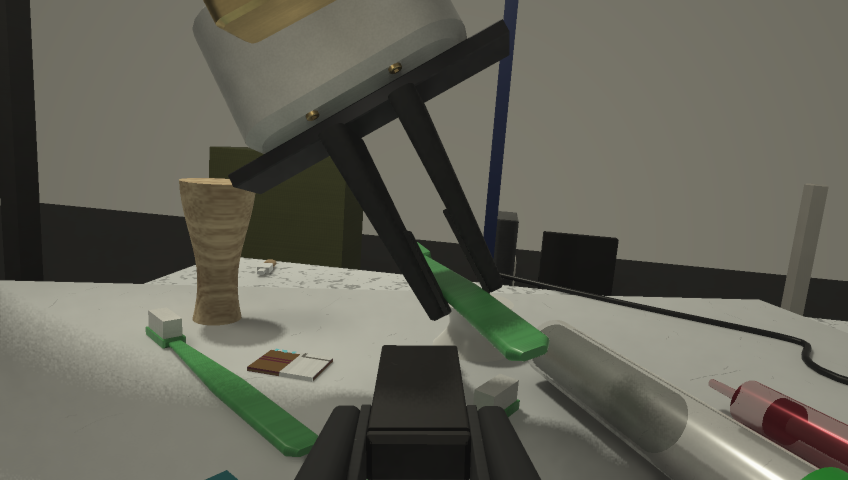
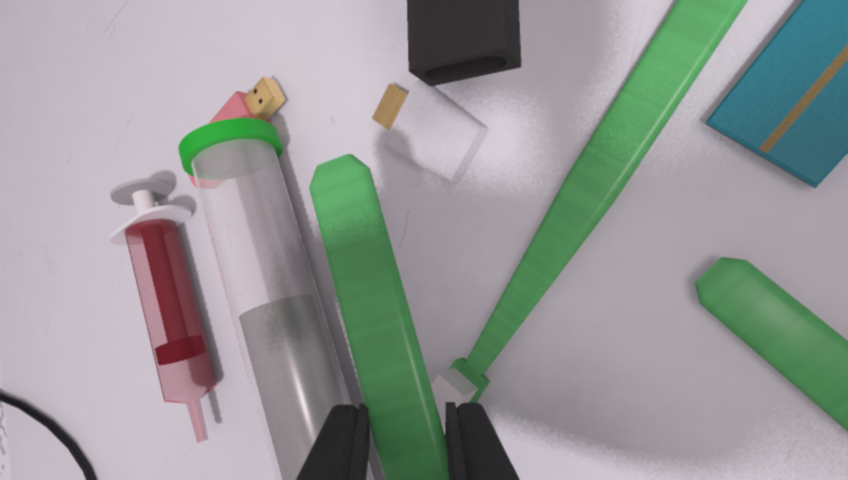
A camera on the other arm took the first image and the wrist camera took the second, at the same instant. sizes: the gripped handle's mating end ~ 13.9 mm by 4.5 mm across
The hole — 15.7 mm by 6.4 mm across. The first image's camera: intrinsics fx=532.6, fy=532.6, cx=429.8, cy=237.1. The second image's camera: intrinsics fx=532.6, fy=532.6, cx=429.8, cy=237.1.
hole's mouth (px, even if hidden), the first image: [419, 362]
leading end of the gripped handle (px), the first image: [534, 353]
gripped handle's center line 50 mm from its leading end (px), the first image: [470, 300]
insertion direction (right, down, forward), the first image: [0.02, 0.22, -0.98]
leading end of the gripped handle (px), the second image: [334, 161]
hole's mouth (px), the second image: [464, 68]
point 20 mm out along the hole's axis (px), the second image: [468, 177]
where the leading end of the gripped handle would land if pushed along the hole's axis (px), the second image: [333, 103]
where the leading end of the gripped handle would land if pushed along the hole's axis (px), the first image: [544, 374]
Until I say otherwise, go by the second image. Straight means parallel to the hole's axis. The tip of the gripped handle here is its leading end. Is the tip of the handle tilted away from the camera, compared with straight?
Yes
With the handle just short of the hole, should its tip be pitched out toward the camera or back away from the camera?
Out toward the camera
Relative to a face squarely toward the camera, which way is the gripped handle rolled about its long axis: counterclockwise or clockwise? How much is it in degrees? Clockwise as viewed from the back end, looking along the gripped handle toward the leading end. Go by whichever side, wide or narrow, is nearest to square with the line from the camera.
counterclockwise, 19.4 degrees
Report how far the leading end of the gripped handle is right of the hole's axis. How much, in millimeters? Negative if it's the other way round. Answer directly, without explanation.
-25.8
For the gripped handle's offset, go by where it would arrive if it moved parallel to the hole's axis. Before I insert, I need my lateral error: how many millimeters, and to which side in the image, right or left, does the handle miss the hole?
25.8 mm, left
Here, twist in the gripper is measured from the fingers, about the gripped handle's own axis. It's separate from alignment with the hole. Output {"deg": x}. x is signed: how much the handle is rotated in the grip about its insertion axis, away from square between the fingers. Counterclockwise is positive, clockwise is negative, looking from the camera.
{"deg": 16.9}
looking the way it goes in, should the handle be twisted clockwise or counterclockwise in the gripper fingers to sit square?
clockwise
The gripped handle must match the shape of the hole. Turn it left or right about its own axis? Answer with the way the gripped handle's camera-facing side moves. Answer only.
left
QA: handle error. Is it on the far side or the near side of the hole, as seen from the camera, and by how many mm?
Far side, 18.4 mm
